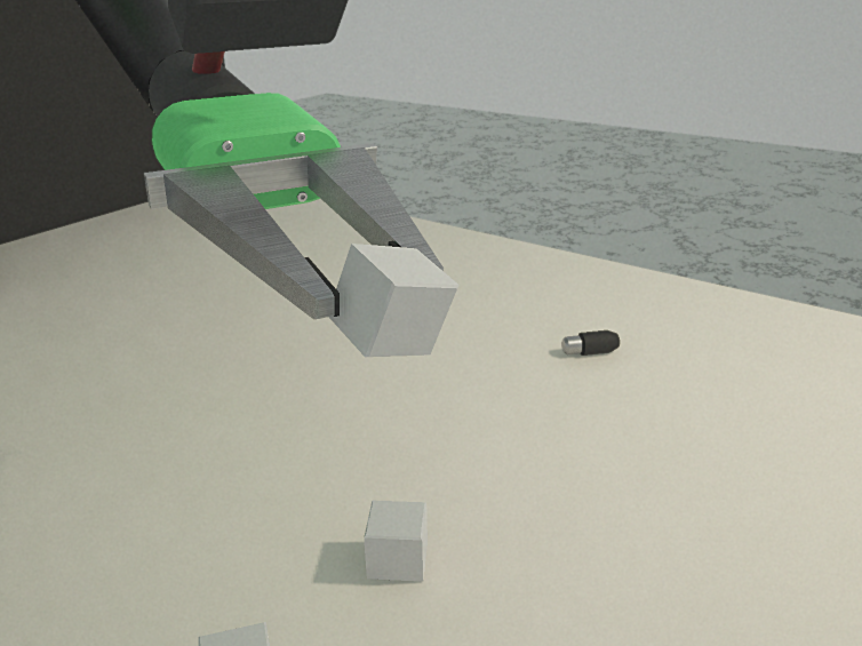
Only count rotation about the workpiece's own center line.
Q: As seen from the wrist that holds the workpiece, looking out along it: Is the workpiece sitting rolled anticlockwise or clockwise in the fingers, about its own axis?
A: Anticlockwise
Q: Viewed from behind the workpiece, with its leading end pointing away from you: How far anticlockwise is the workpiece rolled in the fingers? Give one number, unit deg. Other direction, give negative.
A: 18
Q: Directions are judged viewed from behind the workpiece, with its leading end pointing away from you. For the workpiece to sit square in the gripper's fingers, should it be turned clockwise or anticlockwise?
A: Clockwise
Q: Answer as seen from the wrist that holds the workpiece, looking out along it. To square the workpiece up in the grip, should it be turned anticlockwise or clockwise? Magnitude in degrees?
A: Clockwise, 18°
